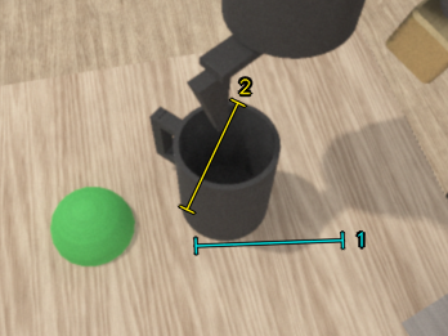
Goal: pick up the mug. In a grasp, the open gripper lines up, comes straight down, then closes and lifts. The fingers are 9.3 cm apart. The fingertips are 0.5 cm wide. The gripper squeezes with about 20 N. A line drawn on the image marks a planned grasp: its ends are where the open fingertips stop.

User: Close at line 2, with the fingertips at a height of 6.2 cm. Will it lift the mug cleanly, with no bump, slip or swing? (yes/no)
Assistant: yes
